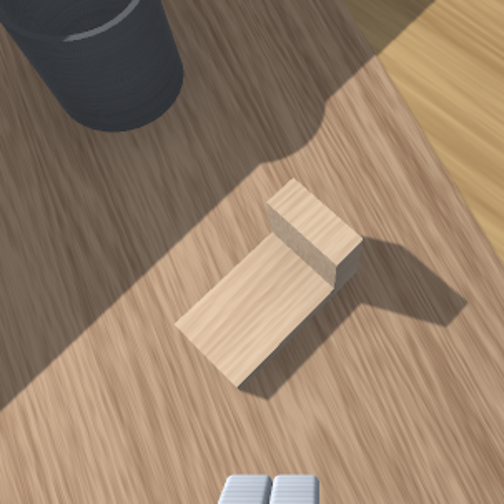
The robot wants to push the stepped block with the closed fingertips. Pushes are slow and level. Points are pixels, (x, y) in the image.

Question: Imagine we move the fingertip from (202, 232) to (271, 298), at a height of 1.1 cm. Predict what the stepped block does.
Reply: It slides, and turns counterclockwise by about 45° (seen from above).
